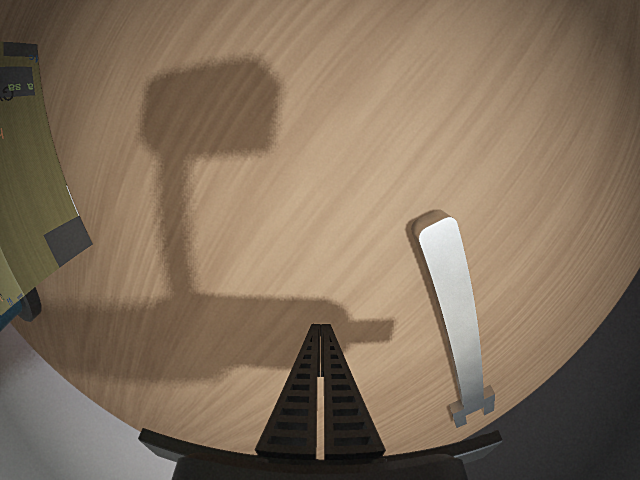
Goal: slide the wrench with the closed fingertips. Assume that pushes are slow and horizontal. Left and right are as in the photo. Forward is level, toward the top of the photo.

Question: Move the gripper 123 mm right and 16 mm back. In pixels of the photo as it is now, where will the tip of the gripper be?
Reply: (498, 330)

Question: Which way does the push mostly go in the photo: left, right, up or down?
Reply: right

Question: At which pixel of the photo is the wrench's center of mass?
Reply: (467, 367)

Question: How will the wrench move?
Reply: It slides, and turns clockwise by about 20° (seen from above).
